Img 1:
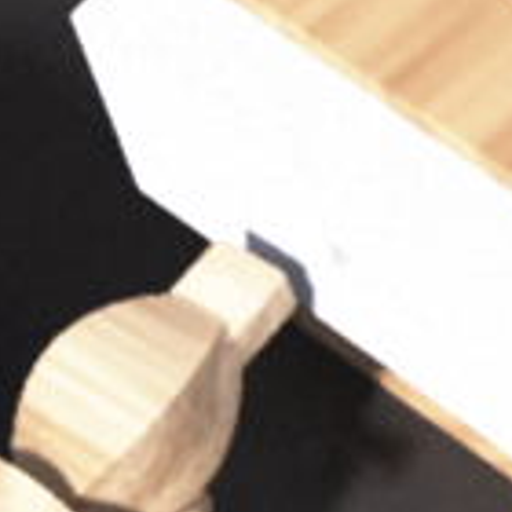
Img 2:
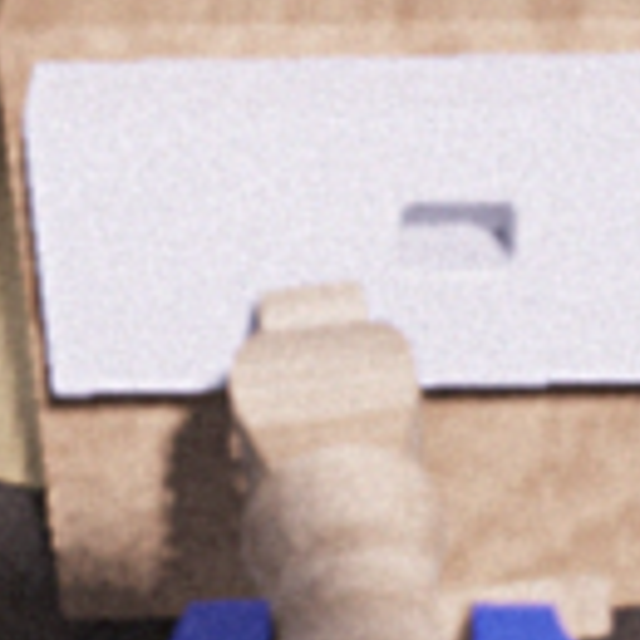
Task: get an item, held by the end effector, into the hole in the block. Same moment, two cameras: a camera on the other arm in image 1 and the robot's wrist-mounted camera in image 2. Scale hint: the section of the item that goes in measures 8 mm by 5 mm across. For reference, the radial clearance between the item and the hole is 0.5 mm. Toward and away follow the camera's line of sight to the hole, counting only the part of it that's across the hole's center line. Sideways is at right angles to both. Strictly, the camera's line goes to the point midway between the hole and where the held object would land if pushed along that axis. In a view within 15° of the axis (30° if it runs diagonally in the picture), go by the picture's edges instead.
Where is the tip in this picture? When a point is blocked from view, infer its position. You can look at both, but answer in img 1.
x=258, y=271

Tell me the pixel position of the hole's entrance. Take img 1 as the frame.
x=368, y=286

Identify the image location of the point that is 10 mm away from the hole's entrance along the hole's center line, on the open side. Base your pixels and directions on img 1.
x=293, y=365

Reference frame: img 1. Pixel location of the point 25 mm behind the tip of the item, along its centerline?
x=80, y=474

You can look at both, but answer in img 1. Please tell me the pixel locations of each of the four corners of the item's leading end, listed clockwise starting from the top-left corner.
x=217, y=233, x=286, y=273, x=299, y=307, x=232, y=268

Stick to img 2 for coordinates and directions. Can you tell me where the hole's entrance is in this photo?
x=458, y=239

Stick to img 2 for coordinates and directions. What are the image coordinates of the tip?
x=313, y=310

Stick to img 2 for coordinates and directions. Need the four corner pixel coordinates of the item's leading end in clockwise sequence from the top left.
x=256, y=288, x=362, y=275, x=368, y=333, x=264, y=346

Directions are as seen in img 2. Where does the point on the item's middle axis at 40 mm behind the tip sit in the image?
x=359, y=634

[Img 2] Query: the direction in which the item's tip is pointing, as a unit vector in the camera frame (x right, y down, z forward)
[-0.10, -0.61, 0.79]

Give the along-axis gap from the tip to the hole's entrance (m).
0.0032 m

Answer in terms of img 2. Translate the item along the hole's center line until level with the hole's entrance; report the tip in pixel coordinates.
x=312, y=290

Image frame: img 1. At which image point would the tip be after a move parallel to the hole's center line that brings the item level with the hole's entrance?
x=281, y=247

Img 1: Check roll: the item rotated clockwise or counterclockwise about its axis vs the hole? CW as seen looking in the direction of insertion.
counterclockwise

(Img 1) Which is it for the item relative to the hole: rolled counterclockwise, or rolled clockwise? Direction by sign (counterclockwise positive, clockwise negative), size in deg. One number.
5

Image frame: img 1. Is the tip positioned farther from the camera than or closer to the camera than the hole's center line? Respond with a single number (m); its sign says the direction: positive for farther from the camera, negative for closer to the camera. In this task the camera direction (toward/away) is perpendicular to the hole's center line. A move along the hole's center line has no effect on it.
0.0091

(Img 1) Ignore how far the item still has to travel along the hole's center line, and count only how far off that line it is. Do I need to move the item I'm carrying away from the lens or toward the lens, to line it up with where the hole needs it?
I need to move it toward the lens.

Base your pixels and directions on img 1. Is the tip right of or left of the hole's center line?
left

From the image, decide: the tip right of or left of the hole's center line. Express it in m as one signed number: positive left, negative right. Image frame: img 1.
0.0076

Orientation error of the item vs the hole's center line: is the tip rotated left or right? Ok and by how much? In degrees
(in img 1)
left, 3 deg
